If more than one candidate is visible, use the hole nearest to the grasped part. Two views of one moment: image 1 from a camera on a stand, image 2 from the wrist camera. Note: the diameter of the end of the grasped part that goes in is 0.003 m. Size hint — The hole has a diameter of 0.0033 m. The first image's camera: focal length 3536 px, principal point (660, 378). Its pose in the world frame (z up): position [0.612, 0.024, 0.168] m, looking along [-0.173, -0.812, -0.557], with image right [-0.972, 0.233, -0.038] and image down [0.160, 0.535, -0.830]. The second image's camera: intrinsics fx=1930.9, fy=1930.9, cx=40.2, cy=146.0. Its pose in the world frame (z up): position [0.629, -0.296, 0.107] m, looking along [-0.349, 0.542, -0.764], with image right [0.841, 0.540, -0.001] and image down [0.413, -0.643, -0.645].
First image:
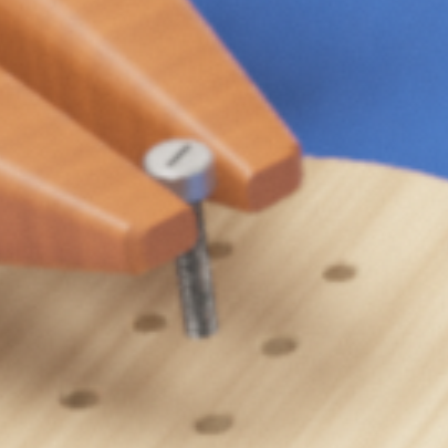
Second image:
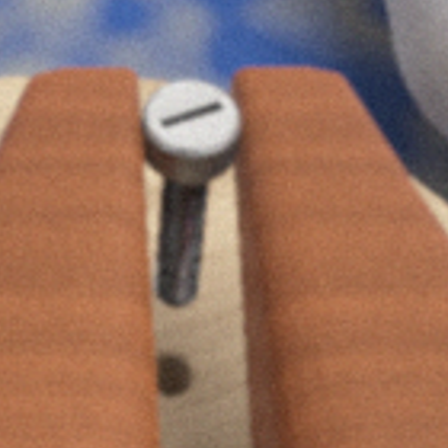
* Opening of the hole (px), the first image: (213, 422)
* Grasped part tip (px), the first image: (201, 331)
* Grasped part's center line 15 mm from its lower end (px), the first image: (181, 178)
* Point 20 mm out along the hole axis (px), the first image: (186, 223)
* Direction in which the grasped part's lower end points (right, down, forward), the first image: [0.04, 0.83, 0.55]
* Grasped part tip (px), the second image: (176, 290)
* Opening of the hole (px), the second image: (168, 372)
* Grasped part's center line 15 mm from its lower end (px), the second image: (189, 138)
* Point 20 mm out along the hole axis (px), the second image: (185, 186)
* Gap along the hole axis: 0.9 cm
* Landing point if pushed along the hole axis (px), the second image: (168, 371)
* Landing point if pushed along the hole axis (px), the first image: (213, 422)
